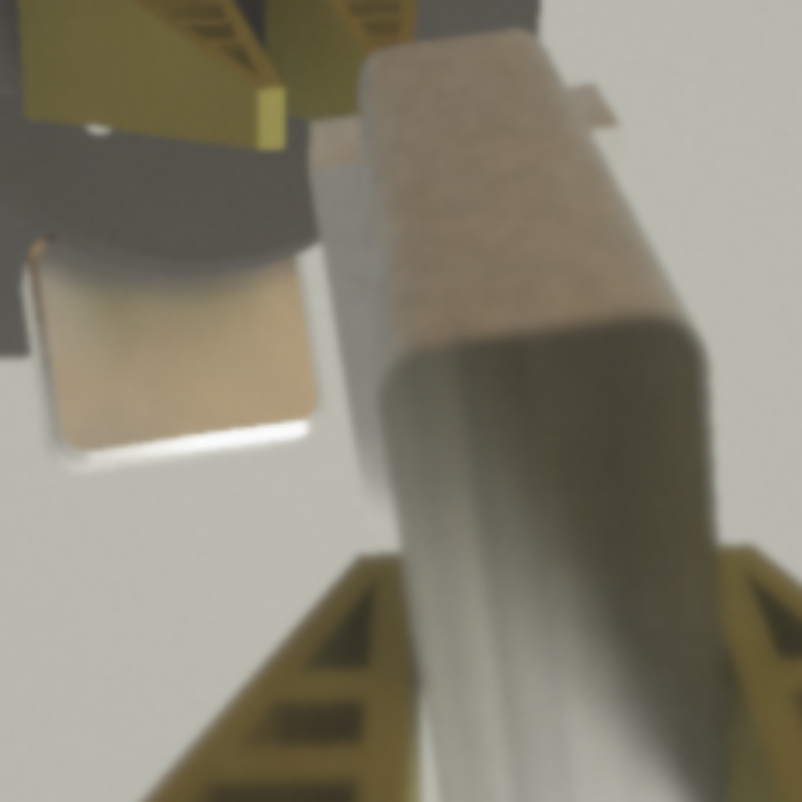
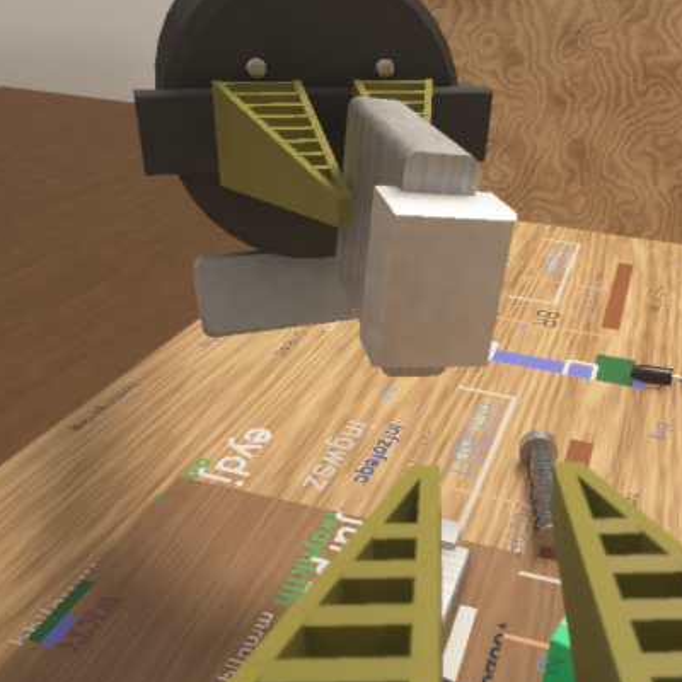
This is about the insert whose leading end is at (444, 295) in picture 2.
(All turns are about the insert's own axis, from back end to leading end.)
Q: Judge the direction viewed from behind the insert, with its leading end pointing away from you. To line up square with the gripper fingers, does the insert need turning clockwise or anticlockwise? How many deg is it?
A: 5 degrees clockwise
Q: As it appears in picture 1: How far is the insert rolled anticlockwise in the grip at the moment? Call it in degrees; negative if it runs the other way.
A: +5
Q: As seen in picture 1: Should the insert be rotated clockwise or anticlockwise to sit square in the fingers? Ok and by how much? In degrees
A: 5 degrees clockwise
